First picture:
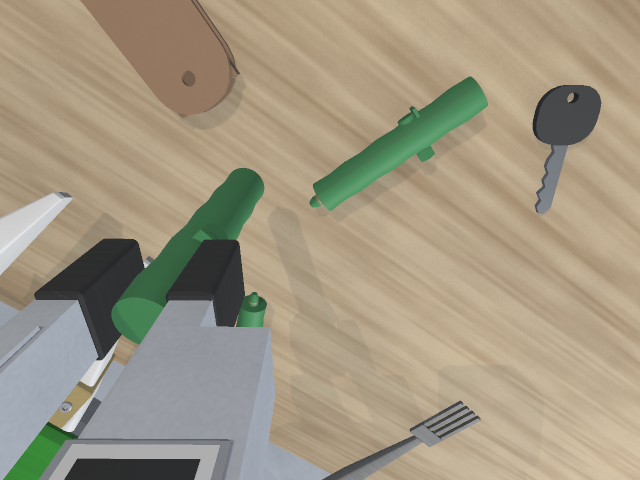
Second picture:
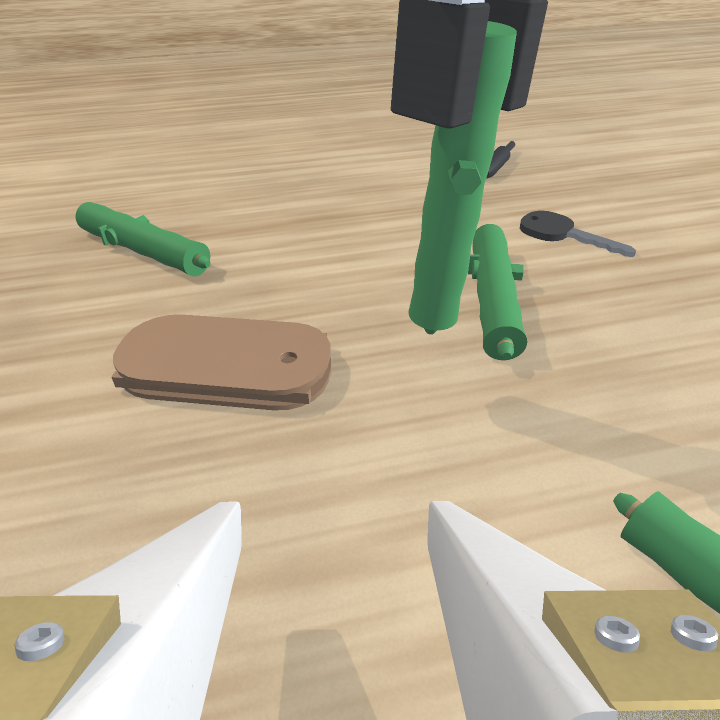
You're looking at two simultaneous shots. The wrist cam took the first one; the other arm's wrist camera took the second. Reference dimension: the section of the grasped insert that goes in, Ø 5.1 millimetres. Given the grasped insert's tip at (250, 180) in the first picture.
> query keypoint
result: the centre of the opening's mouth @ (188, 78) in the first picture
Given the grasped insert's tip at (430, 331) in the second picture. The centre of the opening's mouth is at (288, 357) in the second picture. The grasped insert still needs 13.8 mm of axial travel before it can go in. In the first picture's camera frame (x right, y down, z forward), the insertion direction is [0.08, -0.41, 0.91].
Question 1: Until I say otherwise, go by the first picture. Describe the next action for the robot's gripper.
Tilt the grasped insert's rear end 5° toward the top of the picture, pivoting on its tip. Move the grasped insert 42.5 mm toward the top of the picture and 10.9 mm further from the camera. Then push it straight in.

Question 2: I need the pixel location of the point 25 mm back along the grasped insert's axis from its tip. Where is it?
(230, 207)

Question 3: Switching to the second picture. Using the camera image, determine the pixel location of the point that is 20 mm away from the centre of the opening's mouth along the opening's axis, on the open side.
(281, 305)

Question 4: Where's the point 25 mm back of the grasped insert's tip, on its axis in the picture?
(443, 258)

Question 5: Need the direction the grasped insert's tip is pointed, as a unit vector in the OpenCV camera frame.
[-0.05, 0.73, 0.68]

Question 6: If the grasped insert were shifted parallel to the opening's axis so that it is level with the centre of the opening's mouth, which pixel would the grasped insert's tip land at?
(427, 367)

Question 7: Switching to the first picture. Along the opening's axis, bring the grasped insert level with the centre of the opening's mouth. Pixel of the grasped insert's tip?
(258, 171)

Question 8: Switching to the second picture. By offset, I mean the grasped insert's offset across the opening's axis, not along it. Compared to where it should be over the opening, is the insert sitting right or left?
right

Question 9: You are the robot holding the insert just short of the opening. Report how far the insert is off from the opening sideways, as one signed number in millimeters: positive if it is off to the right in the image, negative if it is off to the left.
+43.4 mm
